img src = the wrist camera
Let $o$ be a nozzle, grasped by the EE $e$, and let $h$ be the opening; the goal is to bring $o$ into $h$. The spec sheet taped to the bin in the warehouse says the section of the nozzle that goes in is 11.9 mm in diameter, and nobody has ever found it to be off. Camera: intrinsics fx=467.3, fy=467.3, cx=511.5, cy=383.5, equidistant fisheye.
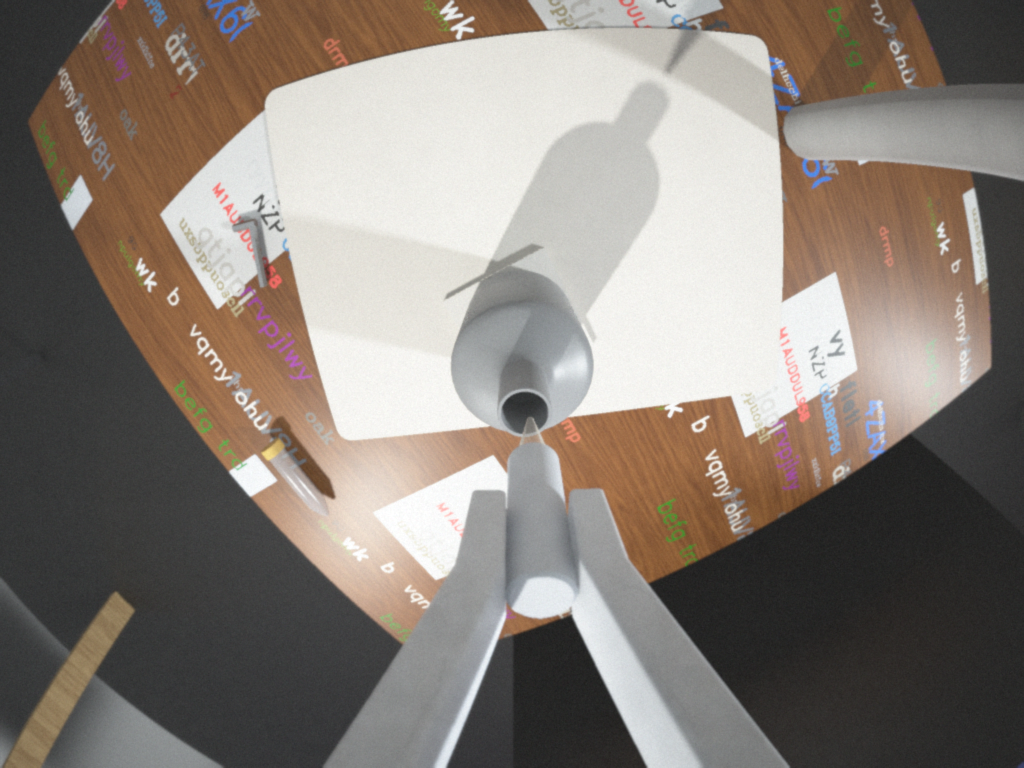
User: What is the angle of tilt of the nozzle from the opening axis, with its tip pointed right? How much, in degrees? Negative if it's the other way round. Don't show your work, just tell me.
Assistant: +0.2

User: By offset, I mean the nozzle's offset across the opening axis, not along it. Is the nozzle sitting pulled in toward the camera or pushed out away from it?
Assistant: Pulled in toward the camera, 3.0 mm.

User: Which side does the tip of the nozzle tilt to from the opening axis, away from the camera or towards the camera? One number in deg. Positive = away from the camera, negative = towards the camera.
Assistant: 0.0

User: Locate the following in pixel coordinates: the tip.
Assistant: (530, 419)

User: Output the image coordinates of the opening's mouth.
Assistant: (524, 413)

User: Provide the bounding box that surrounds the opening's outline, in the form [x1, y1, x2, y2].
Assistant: [500, 391, 548, 434]

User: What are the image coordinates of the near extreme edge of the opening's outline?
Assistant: (523, 391)

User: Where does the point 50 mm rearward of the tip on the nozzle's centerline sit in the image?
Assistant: (535, 502)

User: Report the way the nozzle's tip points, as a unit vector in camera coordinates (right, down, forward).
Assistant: [0.00, -0.40, 0.92]

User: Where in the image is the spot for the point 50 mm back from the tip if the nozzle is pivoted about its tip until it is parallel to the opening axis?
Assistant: (536, 502)

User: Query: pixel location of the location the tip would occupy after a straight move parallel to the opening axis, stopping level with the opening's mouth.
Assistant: (529, 406)
